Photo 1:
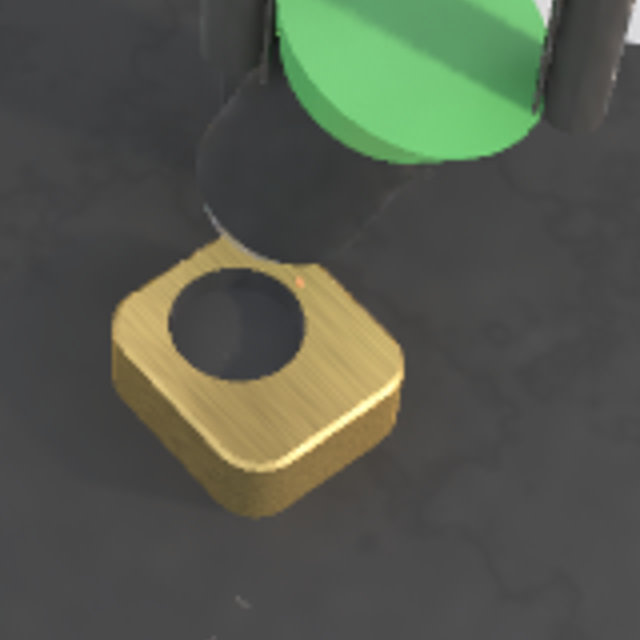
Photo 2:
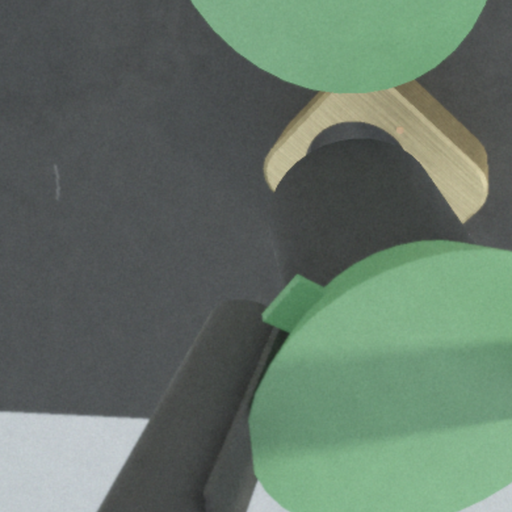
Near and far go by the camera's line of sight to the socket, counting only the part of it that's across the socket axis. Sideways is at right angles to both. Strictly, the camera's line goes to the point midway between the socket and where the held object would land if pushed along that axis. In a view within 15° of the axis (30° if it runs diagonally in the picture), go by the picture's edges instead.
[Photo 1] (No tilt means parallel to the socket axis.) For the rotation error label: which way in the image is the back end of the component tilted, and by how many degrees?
Right, 21°

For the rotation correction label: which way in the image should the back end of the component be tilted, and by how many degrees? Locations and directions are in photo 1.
Left, 21°

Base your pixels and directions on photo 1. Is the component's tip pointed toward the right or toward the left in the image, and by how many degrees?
Toward the left, 21°

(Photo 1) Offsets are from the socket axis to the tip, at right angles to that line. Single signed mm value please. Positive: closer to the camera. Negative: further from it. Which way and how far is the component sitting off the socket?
-8.3

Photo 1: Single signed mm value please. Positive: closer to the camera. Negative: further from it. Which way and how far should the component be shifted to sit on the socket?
8.3

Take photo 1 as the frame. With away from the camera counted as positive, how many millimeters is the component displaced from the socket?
8.3 mm

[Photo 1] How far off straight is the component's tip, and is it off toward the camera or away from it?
3°, away from the camera

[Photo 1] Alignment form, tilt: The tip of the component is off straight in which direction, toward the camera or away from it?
The tip is off straight by 3° away from the camera.

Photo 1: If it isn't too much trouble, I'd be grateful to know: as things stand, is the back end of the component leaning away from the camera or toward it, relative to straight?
Toward

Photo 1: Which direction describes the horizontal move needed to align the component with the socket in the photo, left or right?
Left

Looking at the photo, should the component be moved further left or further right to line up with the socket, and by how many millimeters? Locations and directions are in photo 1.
Further left, 3.8 mm

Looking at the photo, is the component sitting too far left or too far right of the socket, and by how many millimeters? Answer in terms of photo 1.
Too far right, 3.8 mm
